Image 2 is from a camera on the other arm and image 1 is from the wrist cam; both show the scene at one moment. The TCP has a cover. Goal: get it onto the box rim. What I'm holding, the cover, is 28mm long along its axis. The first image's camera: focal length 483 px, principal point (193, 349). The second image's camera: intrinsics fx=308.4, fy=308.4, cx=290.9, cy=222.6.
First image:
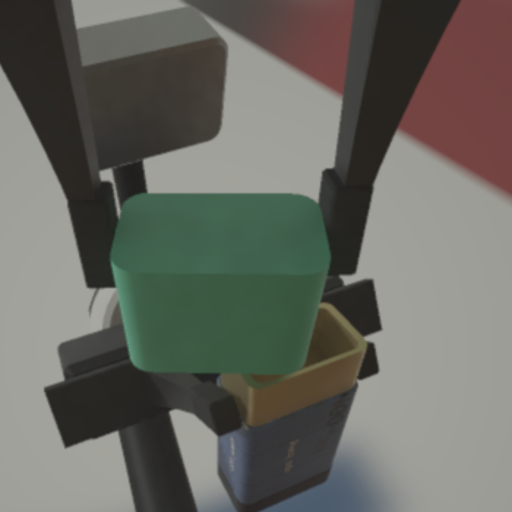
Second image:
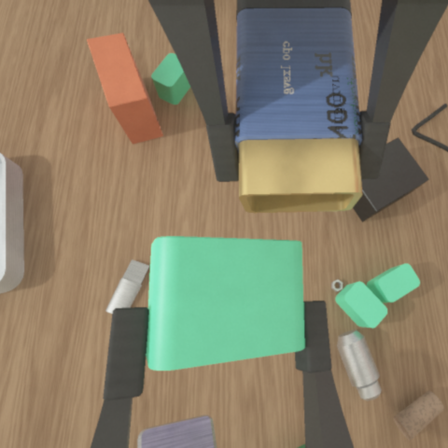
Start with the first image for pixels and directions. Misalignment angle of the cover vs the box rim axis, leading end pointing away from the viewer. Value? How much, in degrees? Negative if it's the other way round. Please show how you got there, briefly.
Leading end at (217, 332)
20 mm back along its center line: (219, 262)
If it were straight, that would be at (217, 258)
The difference has a component of 3.6 px toward the viewer
At about 3.21 px/mm, that's 3.6 / 3.21 = 1.1 mm
Its back end leans asin(1.1 / 20) = 3° that way, so its leading end points away from the viewer
Answer: 3
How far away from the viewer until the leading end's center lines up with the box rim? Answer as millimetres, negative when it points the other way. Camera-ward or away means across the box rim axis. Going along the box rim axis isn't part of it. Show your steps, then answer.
The first image: leading end at (217, 332), box rim at (293, 342)
The second image: leading end at (228, 242), box rim at (299, 203)
Let g be the gap along the axis, d the offset away from the first image's camera, and s the offset to the right in the first image
s ≈ -17.8 mm
In the first image it looks -0.2 mm out along the axis: 0.7 g + 0.71 d + 0.07 s = -0.2
In the second image it looks 10.0 mm out along the axis: 0.96 g - 0.23 d + 0.16 s = 10.0
Solving: g = 11.1 mm, d = -9.5 mm
Answer: 9.5
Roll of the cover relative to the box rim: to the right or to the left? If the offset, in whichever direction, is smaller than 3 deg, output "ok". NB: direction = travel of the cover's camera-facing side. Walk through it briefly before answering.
Across its leading end, its midline runs from (134, 330) to (302, 333)
Matched to the box rim, that would run from (138, 359) to (290, 306)
So it's rolled about 26° to the left
Answer: Left
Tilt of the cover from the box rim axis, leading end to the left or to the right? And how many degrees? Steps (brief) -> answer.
Leading end at (217, 332)
20 mm back along its center line: (219, 262)
If it were straight, that would be at (217, 258)
The difference has a component of 2.7 px to the right
At about 5.19 px/mm, that's 2.7 / 5.19 = 0.5 mm
Its back end leans asin(0.5 / 20) = 1° that way, so its leading end points to the left
Answer: 1 deg left
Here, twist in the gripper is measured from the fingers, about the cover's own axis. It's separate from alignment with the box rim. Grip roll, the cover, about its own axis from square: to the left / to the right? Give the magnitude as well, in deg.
4 deg left
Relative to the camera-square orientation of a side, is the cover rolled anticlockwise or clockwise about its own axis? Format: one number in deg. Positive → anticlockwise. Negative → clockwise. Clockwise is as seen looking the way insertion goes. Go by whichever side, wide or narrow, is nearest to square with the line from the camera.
0
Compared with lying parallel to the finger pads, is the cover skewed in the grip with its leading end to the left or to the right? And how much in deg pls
1 deg left
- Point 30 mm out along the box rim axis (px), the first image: (309, 240)
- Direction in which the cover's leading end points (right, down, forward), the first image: [0.02, 0.63, 0.77]
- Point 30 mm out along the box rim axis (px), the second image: (303, 312)
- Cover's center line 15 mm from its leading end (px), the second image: (227, 299)
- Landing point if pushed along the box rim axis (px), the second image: (228, 203)
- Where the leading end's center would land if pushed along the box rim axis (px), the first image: (217, 364)
